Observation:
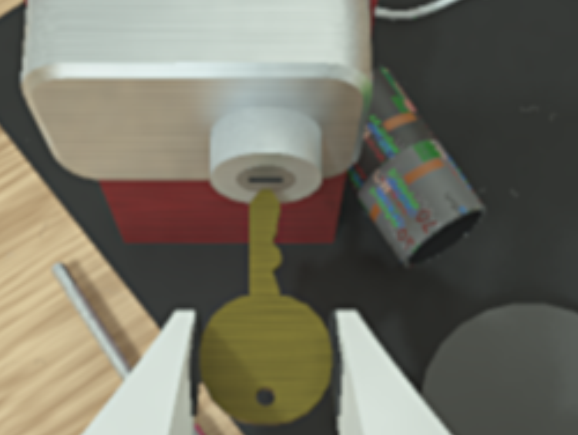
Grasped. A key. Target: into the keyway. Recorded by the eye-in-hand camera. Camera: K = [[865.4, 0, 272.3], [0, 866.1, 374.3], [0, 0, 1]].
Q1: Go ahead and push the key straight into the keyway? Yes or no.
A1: Yes. It's lined up and straight, so slide it straight in.
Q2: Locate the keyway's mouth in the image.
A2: (266, 179)
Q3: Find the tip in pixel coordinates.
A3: (266, 190)
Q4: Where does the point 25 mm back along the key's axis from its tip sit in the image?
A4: (265, 301)
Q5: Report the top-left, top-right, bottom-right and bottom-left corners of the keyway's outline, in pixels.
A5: (248, 177), (283, 176), (283, 182), (248, 182)
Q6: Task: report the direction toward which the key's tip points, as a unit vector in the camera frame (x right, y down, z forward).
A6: [0.00, -0.97, 0.22]
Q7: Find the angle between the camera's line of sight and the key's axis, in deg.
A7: 65
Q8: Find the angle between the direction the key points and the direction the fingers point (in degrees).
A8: 44
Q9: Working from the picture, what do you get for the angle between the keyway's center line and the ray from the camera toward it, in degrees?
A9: 63
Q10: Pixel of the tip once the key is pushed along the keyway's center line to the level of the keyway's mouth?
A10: (266, 180)
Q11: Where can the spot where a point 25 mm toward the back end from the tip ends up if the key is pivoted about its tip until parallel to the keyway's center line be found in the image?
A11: (266, 301)
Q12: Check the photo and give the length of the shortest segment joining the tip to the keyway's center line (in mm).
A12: 0.2
